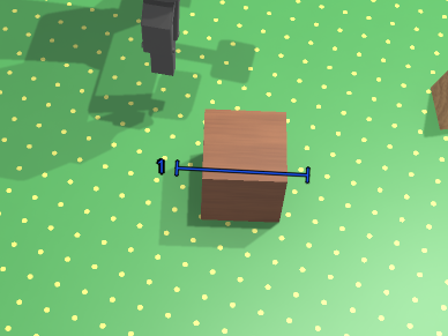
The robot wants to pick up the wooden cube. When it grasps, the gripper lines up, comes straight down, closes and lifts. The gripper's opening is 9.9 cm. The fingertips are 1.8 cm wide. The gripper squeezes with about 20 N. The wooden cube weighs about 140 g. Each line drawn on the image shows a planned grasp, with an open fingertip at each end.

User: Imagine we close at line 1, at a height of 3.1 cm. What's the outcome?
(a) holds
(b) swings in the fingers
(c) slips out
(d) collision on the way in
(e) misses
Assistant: a
